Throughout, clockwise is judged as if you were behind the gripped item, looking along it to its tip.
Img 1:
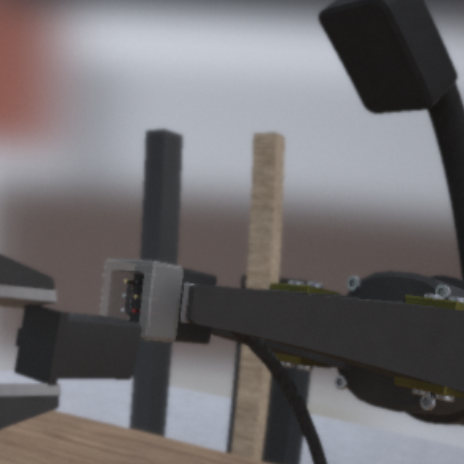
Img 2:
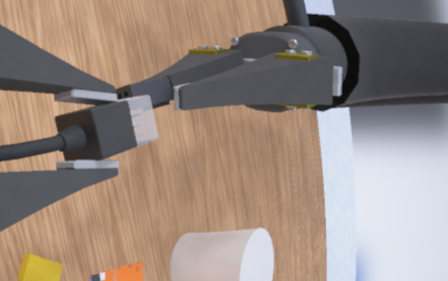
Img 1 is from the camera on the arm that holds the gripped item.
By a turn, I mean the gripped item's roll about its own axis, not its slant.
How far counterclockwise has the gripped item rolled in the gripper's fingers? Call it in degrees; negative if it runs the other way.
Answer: -17.3
